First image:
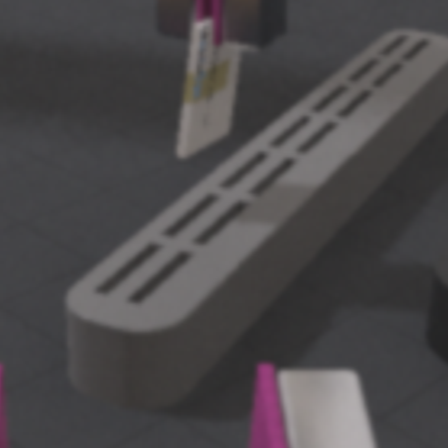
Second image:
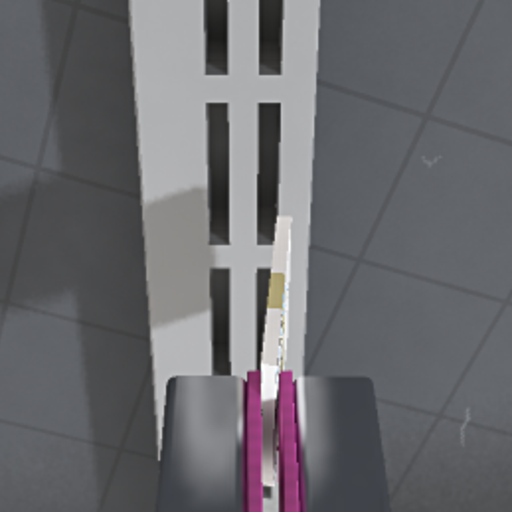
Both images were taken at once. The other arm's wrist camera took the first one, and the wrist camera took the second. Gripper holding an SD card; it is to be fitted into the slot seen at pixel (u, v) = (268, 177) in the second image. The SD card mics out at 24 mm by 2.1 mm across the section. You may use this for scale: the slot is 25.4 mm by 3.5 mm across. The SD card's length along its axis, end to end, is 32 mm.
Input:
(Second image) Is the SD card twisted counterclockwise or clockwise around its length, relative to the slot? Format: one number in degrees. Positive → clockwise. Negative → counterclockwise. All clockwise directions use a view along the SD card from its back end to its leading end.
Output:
0
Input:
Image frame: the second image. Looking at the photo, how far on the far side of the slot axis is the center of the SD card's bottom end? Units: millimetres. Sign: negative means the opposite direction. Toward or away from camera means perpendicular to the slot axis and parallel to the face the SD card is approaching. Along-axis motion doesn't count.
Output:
+10
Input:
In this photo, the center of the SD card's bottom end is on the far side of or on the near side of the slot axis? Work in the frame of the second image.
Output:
far side
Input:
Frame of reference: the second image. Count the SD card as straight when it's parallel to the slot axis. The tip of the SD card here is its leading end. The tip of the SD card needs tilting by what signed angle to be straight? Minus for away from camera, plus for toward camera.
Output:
-6°
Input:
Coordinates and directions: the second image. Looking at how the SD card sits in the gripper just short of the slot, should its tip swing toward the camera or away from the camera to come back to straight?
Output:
Its tip should swing 6° away from the camera.
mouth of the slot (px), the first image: [192, 214]
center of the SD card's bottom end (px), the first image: [203, 144]
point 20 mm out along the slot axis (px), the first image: [192, 137]
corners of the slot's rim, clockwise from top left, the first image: [160, 234], [209, 193], [222, 196], [173, 237]
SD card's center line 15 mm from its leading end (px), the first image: [211, 85]
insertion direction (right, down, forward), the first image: [0.03, 0.82, 0.57]
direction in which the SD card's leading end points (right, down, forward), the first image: [-0.09, 0.84, 0.53]
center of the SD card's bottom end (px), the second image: [282, 278]
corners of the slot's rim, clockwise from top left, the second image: [258, 102], [281, 102], [277, 245], [256, 245]
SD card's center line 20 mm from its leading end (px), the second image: [273, 368]
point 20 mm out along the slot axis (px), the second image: [270, 244]
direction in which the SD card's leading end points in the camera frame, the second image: [0.09, -0.71, 0.70]
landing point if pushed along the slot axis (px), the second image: [280, 230]
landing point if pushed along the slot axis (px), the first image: [202, 197]
